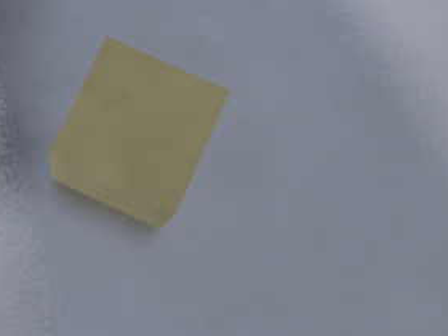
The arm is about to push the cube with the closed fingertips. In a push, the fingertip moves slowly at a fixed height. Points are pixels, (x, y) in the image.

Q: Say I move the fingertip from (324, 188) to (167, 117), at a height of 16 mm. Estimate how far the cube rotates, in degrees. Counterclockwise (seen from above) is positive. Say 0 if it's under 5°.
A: 53
